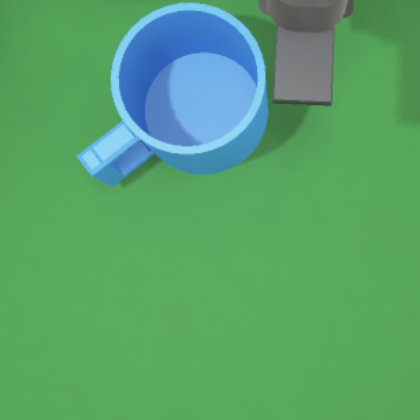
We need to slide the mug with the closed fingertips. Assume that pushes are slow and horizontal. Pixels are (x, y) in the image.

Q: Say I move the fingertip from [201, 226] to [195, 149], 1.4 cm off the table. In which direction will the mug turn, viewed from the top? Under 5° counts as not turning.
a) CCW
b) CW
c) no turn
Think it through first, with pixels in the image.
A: In the image, it goes mostly up.
The center of mass is at [187, 105]. Projected to the push's height, it's at [192, 113].
The push's line passes through the center of mass.
Pushing up, through the center of mass, slides it with almost no turn.
Answer: c
